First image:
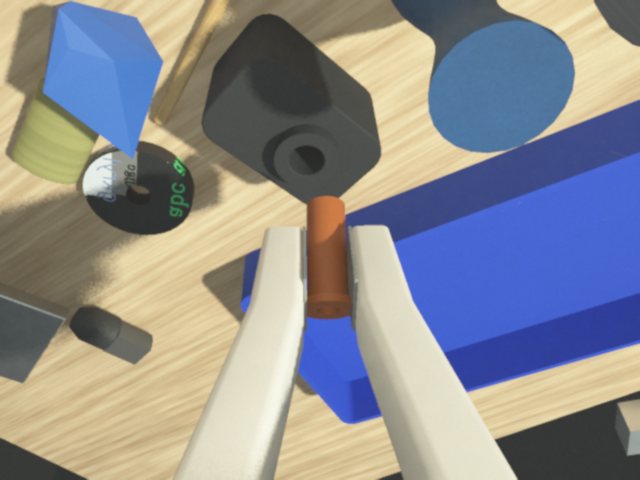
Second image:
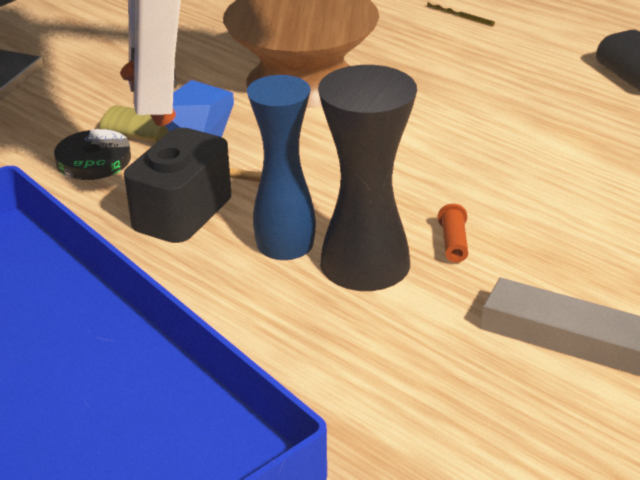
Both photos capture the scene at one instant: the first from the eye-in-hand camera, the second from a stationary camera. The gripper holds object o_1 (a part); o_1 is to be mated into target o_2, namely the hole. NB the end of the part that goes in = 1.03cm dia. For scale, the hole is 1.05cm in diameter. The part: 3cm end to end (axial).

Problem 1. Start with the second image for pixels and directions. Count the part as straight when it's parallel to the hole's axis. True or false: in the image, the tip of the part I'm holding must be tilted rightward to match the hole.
False
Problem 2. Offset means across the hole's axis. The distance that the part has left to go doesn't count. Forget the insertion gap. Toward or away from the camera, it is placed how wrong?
Too much toward the camera
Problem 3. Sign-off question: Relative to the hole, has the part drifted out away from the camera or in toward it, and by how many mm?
In toward the camera, 4.9 mm
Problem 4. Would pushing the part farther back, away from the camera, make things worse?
No
